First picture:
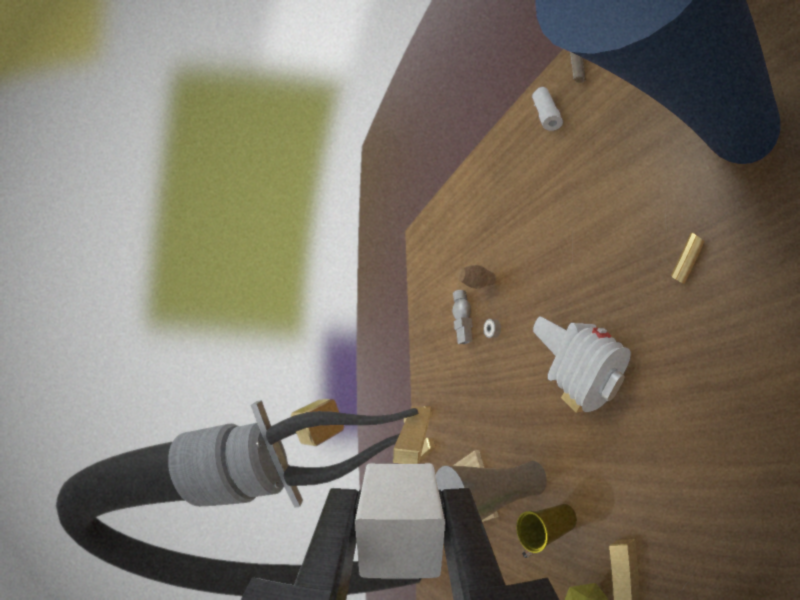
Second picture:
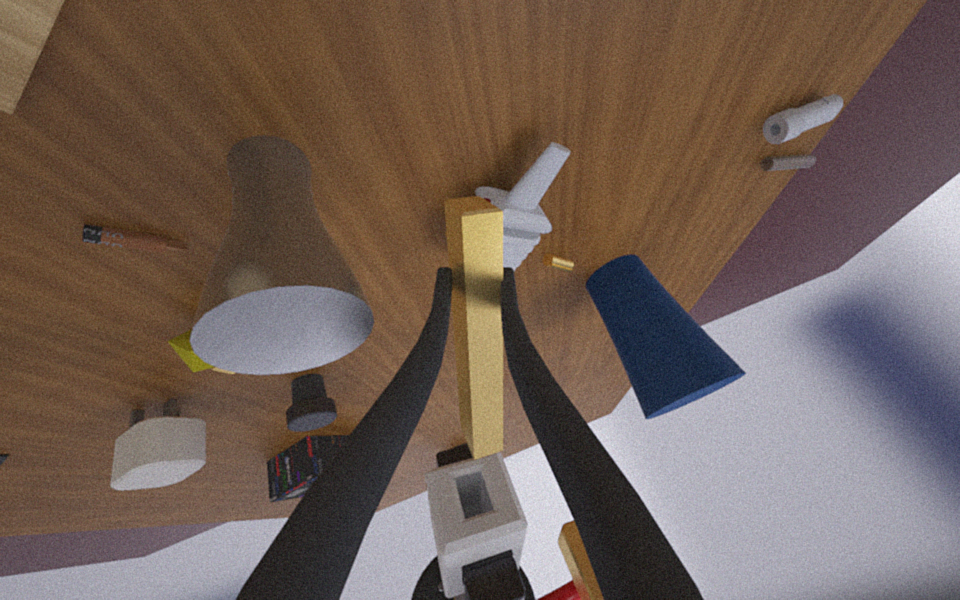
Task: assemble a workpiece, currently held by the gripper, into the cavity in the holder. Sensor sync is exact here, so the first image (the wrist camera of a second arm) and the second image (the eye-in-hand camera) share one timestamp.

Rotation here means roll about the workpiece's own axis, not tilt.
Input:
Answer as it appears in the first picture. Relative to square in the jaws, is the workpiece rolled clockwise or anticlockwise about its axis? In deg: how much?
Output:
20° clockwise
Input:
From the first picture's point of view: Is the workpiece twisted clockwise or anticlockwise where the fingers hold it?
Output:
clockwise
